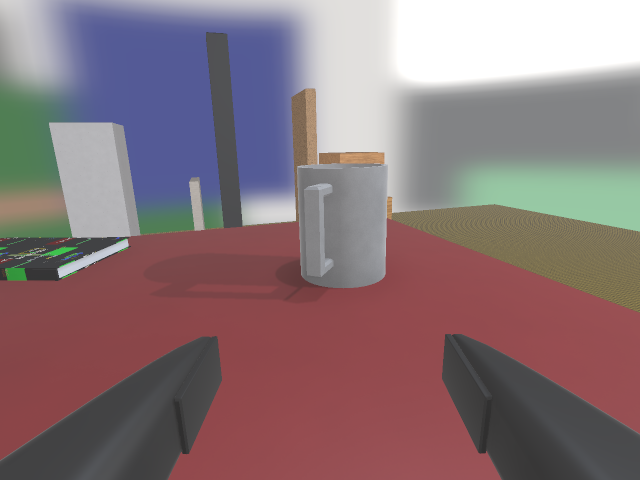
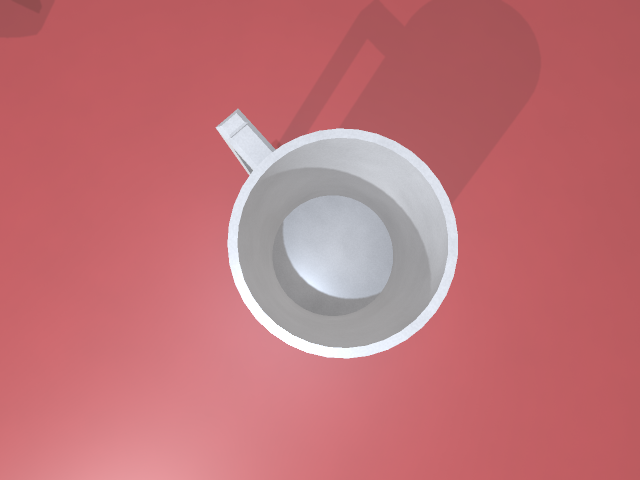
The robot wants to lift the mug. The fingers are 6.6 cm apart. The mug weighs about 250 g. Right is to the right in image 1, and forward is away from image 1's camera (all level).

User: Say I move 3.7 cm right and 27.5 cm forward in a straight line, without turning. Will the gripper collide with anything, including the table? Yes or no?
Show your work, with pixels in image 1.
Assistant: Path of the gripper's tip: (330, 357) to (358, 205)
Height above the table: 5.8 cm to 5.8 cm
After 17.2 cm, a finger hits the mug at (310, 237).
Answer: Yes
